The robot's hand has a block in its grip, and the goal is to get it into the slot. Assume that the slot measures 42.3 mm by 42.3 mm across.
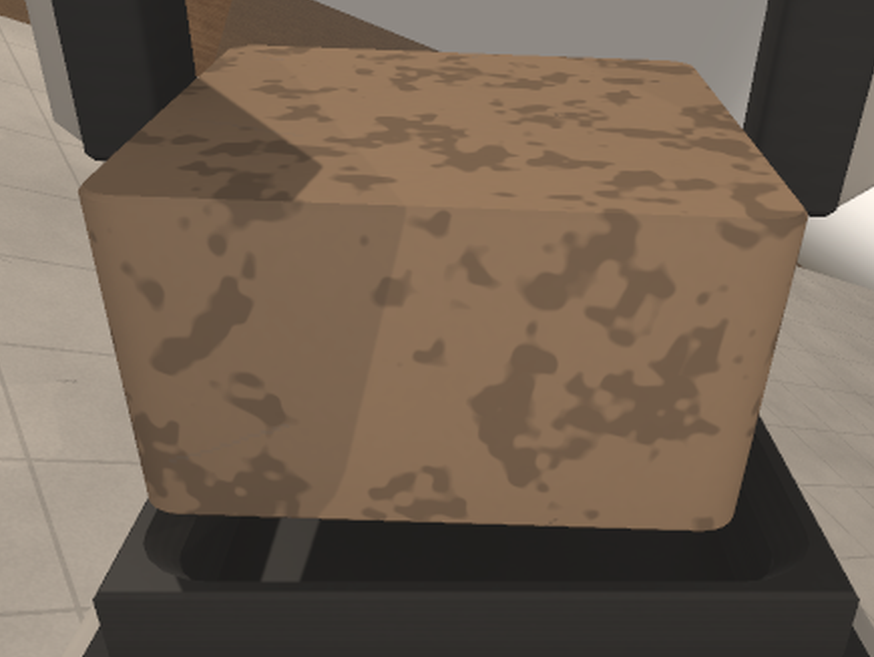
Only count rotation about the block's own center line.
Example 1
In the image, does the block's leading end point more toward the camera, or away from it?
Away
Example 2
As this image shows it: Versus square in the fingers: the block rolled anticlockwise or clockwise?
Anticlockwise
